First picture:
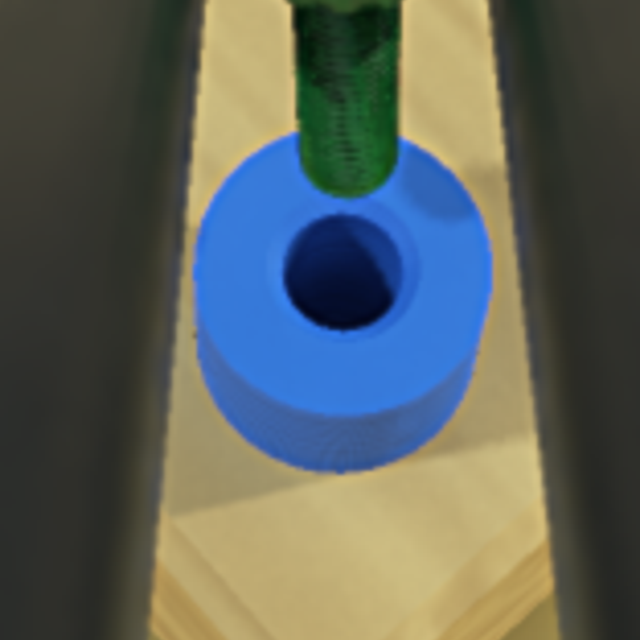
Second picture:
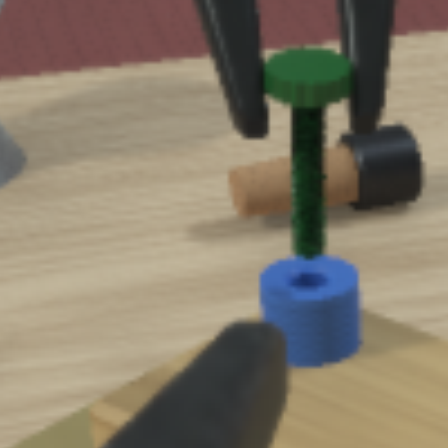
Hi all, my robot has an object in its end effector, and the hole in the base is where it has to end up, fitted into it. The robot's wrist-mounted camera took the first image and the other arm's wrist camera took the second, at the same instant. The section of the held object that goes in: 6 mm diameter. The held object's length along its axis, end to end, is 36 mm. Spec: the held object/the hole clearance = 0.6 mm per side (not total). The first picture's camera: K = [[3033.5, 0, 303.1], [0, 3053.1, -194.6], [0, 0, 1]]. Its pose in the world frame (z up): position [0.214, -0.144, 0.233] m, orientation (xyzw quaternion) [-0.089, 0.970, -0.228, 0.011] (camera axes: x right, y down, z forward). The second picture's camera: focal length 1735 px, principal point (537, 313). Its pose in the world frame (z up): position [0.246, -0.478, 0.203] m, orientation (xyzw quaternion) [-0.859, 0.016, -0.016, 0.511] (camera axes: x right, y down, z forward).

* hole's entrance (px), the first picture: (343, 266)
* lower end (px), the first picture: (348, 154)
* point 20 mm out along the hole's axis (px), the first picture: (354, 150)
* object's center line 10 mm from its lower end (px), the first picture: (347, 77)
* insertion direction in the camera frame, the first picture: [-0.02, 0.44, 0.90]
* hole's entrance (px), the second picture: (309, 277)
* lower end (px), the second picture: (309, 251)
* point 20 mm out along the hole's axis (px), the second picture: (303, 174)
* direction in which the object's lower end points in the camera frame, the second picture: [-0.07, 0.84, 0.54]
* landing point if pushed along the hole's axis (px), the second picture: (311, 288)
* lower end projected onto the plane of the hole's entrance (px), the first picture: (344, 196)

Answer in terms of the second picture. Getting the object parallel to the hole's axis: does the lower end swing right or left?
right

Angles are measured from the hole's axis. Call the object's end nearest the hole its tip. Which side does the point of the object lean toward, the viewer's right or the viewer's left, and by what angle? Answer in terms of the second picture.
The viewer's left, 2°

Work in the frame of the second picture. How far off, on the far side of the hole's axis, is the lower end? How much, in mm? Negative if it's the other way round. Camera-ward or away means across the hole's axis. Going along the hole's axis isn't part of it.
-4

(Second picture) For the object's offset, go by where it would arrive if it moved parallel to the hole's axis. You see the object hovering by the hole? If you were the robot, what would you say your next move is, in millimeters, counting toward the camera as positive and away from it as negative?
-4 mm

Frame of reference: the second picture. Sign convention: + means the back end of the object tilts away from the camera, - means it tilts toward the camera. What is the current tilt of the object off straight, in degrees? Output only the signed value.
-5

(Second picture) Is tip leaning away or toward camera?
away
